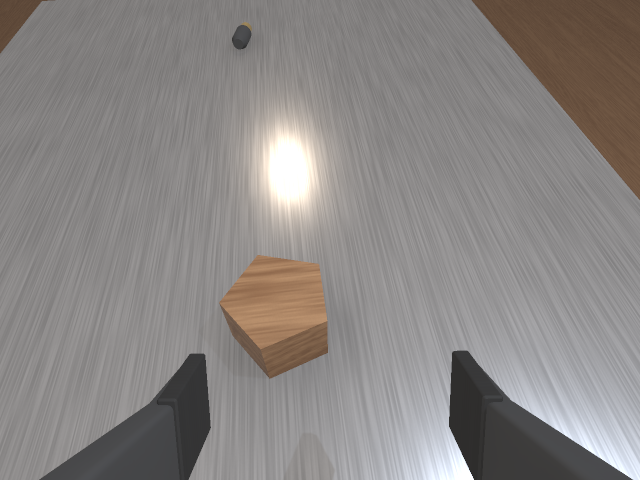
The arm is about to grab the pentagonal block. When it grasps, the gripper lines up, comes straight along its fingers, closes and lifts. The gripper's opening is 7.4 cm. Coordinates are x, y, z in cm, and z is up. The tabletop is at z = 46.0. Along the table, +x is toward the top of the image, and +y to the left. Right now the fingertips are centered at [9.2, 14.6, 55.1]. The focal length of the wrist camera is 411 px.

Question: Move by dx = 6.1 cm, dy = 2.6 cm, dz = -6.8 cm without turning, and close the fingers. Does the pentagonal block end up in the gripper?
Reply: Yes

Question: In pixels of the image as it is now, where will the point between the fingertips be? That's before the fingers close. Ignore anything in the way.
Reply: [278, 319]

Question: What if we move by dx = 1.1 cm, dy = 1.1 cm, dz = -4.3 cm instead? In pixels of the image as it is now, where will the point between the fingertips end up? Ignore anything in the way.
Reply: [301, 401]

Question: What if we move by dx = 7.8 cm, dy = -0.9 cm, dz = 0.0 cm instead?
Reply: [347, 205]
